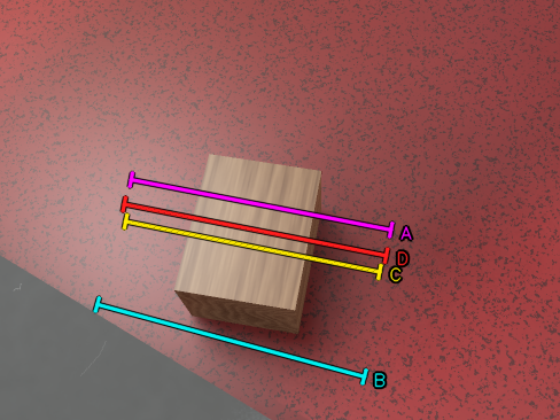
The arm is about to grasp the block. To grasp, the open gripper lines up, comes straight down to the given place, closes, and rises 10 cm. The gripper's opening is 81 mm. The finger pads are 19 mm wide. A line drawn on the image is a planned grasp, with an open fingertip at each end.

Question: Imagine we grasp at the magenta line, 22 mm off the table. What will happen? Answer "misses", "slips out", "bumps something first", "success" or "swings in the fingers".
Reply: success
